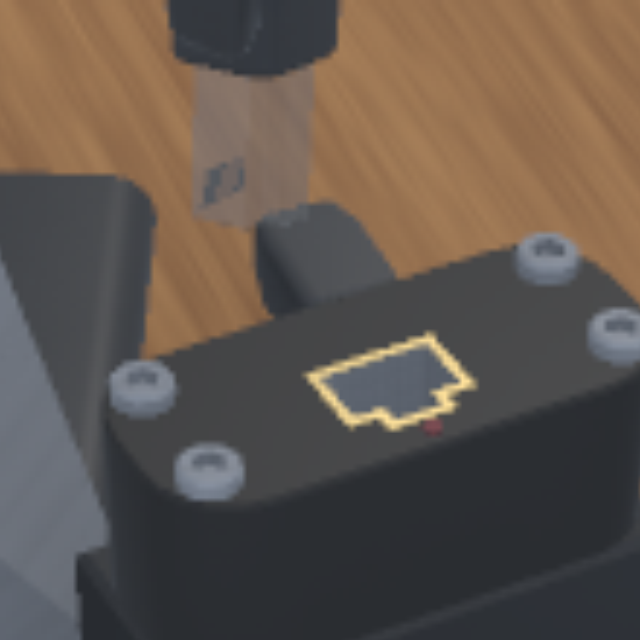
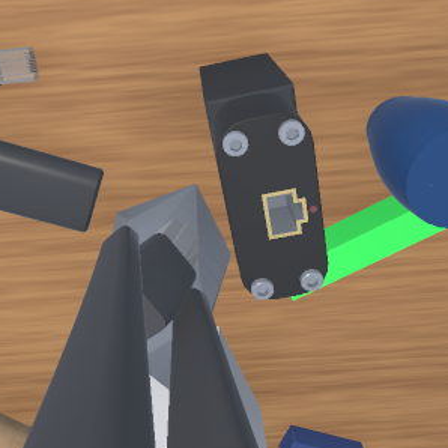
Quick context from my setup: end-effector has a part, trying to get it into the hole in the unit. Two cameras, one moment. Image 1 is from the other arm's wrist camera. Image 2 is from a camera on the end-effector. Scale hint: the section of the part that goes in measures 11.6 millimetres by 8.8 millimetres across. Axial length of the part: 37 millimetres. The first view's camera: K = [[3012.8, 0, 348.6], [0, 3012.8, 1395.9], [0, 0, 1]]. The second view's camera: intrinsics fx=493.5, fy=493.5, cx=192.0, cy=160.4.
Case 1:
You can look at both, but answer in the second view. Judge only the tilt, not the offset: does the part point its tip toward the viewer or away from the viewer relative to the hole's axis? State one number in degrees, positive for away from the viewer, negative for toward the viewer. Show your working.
Tip at (179, 240)
20 mm back along its center line: (156, 274)
If it were straight, that would be at (179, 285)
The difference has a component of 12.1 px toward the viewer
At about 3.58 px/mm, that's 12.1 / 3.58 = 3.4 mm
Its back end leans asin(3.4 / 20) = 10° that way, so its tip points away from the viewer
Answer: +10

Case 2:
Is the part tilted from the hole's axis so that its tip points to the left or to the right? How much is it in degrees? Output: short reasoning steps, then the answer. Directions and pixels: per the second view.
Tip at (179, 240)
20 mm back along its center line: (156, 274)
If it were straight, that would be at (179, 285)
The difference has a component of 19.9 px to the left
At about 4.24 px/mm, that's 19.9 / 4.24 = 4.7 mm
Its back end leans asin(4.7 / 20) = 14° that way, so its tip points to the right
Answer: 14° right

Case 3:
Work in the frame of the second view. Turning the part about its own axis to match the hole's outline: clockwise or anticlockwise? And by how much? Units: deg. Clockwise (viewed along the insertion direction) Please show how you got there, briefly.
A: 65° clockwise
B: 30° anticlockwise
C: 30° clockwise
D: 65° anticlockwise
Across its tip, its midline runs from (166, 223) to (193, 256)
Matched to the hole, that would run from (175, 220) to (183, 259)
So it's rolled about 30° anticlockwise
Answer: C

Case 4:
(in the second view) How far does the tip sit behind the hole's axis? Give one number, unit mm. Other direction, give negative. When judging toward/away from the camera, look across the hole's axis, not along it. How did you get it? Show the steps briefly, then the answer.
The second view: tip at (179, 240), hole at (282, 214)
The first view: tip at (249, 211), hole at (390, 380)
Let g be the gap along the axis, d the offset away from the second view's camera, and s the offset to the right in the second view
s ≈ -28.6 mm
In the second view it looks -2.8 mm out along the axis: 0.51 g + 0.84 d + 0.18 s = -2.8
In the first view it looks 16.0 mm out along the axis: 0.81 g - 0.28 d - 0.52 s = 16.0
Solving: g = 1.9 mm, d = 1.6 mm
Answer: +1.6
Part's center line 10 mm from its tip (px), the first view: (252, 108)
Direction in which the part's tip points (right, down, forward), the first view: [-0.06, 0.78, 0.62]
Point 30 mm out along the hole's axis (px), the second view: (307, 281)
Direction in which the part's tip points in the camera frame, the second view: [0.24, -0.26, 0.94]
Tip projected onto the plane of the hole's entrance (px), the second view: (179, 236)
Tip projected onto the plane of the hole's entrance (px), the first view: (249, 228)

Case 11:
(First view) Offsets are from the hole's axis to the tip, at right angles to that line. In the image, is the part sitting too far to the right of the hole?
No

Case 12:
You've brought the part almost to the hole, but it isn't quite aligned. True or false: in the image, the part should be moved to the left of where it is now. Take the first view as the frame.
False
